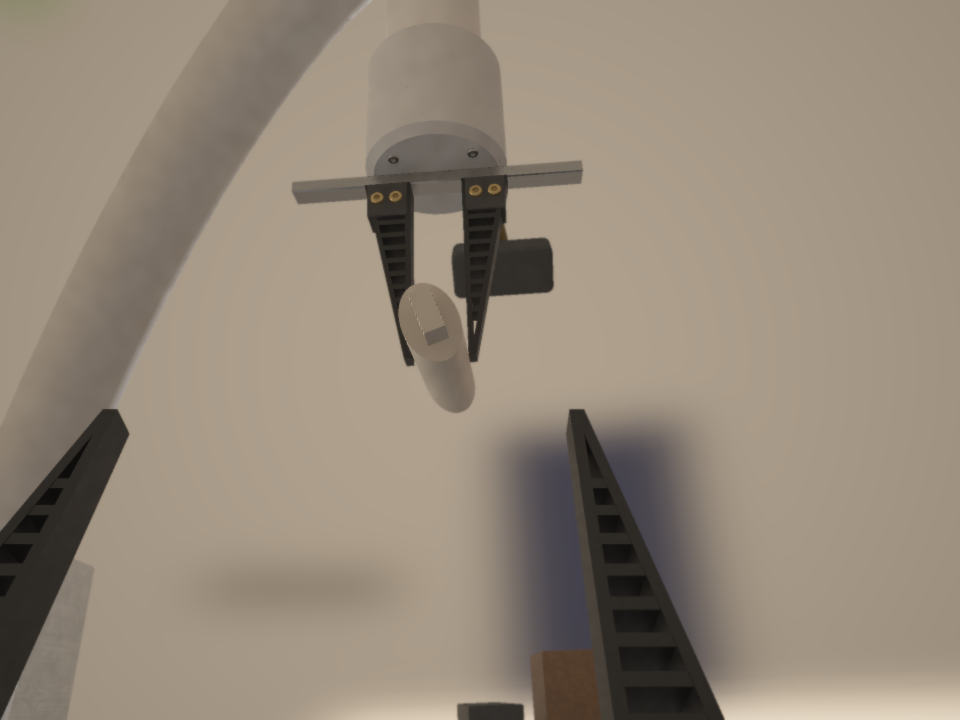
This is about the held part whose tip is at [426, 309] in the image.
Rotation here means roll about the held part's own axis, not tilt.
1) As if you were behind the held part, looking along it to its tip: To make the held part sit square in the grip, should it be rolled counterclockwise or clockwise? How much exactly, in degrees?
Counterclockwise, 20°
